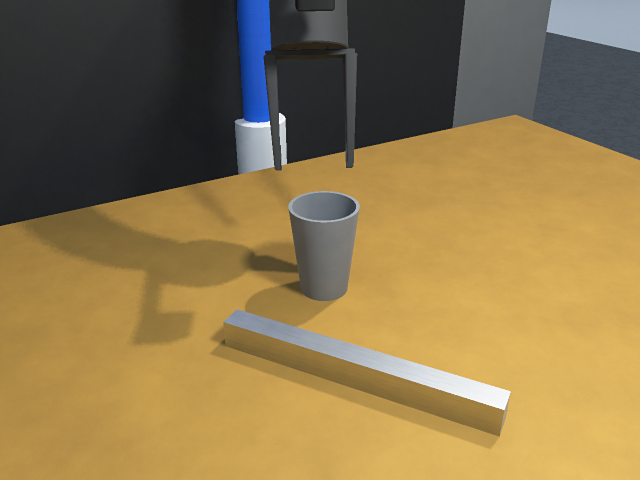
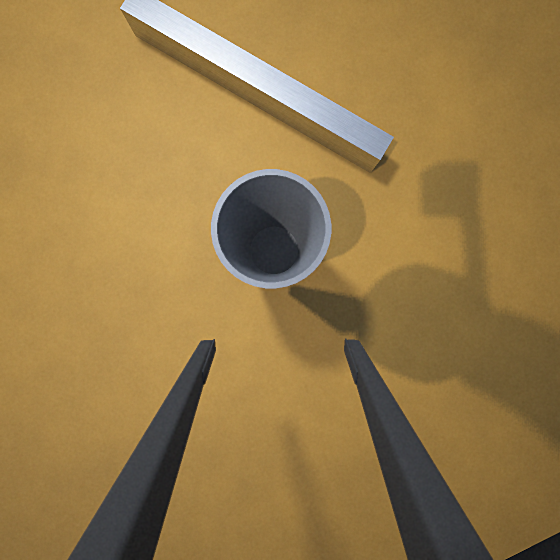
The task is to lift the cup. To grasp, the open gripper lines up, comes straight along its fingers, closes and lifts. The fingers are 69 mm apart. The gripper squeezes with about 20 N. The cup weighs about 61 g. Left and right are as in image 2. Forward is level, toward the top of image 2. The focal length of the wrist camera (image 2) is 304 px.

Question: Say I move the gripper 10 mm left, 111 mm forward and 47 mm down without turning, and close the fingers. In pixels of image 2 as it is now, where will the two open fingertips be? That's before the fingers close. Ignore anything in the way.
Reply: [217, 175] and [314, 174]

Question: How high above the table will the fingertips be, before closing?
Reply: 62 mm

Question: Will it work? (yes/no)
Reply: no

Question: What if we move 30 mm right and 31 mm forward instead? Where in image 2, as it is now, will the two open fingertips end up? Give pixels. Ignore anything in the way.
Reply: [270, 287] and [398, 287]

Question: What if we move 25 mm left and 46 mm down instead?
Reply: [193, 333] and [293, 333]

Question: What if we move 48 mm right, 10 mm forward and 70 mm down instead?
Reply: [298, 316] and [388, 316]

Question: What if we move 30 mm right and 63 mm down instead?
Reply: [273, 330] and [366, 330]
